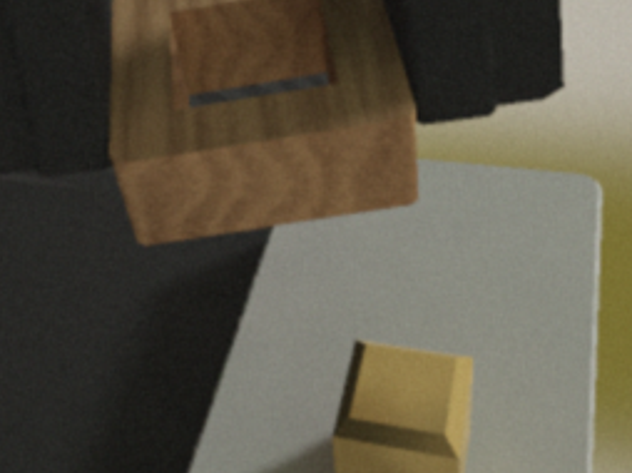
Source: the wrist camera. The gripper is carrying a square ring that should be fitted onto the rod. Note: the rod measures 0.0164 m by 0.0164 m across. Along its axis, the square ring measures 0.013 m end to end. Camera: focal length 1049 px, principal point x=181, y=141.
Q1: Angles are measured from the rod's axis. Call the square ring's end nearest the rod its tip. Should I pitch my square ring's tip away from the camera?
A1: No.

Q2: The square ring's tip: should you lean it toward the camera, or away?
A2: toward

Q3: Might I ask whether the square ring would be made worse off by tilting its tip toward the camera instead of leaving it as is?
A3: No

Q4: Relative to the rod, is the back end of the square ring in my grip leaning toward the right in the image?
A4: No

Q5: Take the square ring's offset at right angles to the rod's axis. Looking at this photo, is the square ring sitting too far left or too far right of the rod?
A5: It's sitting too far left.

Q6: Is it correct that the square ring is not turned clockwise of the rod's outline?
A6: Yes

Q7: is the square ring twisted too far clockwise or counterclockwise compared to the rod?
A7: counterclockwise

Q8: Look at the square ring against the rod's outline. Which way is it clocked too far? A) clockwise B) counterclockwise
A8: B

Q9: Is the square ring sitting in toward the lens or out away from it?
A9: out

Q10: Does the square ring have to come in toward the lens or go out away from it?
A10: in

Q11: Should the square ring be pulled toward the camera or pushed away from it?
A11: pulled
